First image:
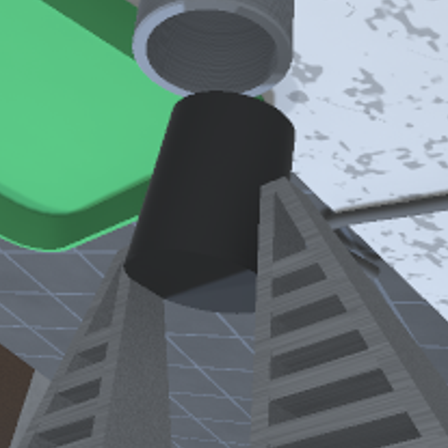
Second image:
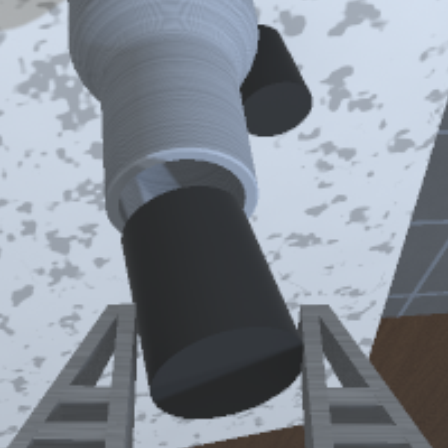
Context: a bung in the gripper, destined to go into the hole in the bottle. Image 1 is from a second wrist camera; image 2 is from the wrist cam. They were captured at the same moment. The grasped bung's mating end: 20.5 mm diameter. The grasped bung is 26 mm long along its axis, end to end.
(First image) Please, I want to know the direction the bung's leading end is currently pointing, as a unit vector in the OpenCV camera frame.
[0.22, -0.81, 0.54]
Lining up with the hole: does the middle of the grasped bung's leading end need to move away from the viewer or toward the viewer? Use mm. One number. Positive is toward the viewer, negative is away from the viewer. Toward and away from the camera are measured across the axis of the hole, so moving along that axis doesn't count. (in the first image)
4.2
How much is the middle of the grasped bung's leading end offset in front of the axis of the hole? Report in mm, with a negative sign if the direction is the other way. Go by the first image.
-4.2
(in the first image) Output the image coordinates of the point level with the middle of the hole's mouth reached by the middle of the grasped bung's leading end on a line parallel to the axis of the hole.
[236, 73]
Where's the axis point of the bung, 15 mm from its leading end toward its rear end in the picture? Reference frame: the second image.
[208, 309]
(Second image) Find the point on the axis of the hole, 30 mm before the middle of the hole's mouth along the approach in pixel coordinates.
[200, 362]
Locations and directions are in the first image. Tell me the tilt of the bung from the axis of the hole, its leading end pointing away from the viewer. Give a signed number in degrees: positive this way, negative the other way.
-6
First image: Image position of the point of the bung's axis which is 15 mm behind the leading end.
[214, 212]
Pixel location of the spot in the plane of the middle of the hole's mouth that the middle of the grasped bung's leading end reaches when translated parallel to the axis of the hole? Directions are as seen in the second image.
[177, 179]
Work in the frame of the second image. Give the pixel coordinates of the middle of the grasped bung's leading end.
[183, 229]
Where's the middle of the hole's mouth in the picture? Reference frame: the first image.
[211, 55]
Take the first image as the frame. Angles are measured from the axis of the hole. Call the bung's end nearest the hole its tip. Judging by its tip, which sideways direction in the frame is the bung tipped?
Right
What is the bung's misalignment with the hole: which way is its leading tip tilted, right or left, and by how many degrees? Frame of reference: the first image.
Right, 6 degrees
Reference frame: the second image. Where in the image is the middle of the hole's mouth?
[182, 203]
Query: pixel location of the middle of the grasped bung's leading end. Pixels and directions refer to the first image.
[232, 125]
